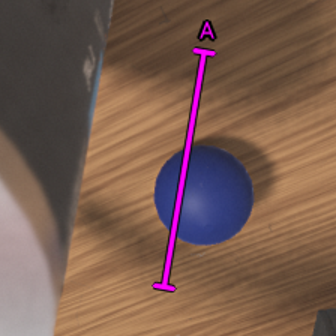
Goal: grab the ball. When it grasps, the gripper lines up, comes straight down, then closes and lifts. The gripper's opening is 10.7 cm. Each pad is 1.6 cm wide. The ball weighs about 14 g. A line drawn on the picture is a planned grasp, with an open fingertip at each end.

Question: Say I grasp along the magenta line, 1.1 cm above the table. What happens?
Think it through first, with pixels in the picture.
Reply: Open fingertips: (164, 287) and (204, 52)
Way in: clear.
The fingers overlap it by 2.5 cm from their tips.
Width at the pads: 3.5 cm
Once gripped, the pads press on it head-on.
Weight: about 14 g
Center of mass: (203, 194), 0.7 cm horizontally from the middle of where it's gripped
The pads can hold that.
Answer: It's held firmly, and lifts cleanly.
